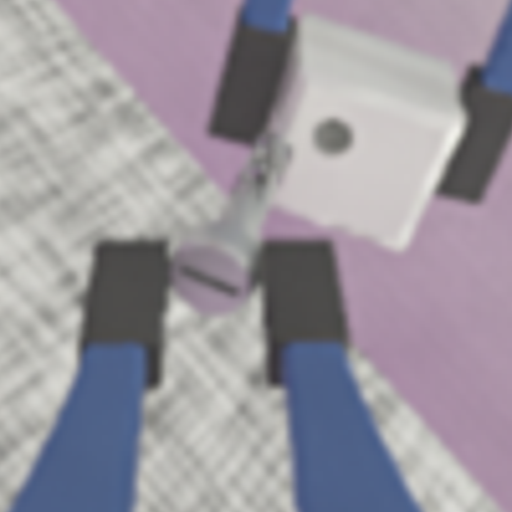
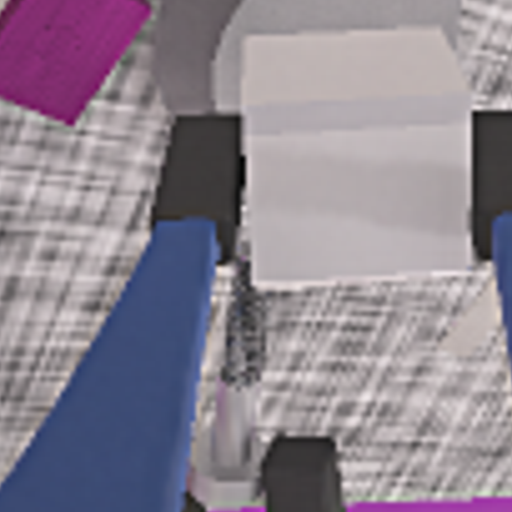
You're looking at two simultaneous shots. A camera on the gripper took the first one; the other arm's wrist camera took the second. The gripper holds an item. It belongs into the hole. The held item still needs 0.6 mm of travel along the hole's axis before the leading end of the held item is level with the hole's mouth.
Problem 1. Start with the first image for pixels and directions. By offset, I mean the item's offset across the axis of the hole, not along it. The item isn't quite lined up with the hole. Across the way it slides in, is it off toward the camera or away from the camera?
away

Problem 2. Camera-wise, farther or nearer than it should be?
Farther

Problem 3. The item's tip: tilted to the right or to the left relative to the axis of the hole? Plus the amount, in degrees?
right, 10°
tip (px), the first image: [275, 148]
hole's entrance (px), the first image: [332, 137]
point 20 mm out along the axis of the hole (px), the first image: [332, 202]
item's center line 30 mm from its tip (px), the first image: [225, 248]
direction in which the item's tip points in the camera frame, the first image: [0.24, -0.43, 0.87]
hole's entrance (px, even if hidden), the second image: [318, 257]
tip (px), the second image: [258, 249]
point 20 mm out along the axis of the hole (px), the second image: [323, 393]
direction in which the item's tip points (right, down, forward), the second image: [0.16, -0.93, -0.33]
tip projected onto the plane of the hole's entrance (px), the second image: [258, 244]
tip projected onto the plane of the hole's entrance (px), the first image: [275, 146]
